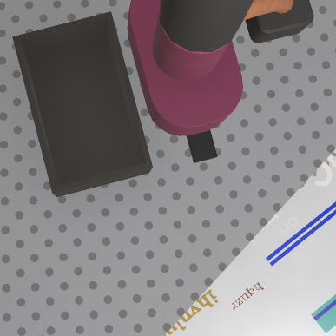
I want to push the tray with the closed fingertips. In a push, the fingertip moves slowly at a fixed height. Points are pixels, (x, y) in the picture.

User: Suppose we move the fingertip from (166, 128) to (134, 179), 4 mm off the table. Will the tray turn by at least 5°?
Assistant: Yes
